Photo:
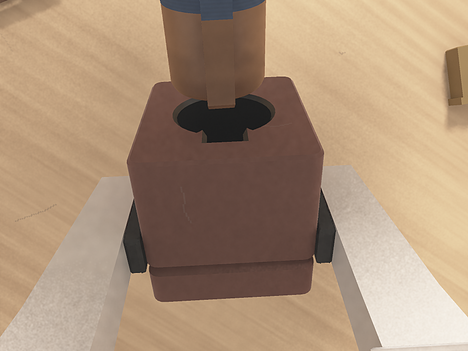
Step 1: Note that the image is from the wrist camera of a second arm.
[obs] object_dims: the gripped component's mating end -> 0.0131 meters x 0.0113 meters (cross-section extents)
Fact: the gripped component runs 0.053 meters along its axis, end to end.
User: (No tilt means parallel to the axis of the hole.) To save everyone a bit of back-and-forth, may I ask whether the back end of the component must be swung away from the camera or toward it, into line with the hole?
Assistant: Away
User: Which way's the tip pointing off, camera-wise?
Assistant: Away from the camera.
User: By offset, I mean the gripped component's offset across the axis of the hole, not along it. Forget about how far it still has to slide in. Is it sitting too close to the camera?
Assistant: Yes
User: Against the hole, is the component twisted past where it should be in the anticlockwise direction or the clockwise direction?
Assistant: anticlockwise
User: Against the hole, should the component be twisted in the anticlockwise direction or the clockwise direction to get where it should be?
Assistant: clockwise
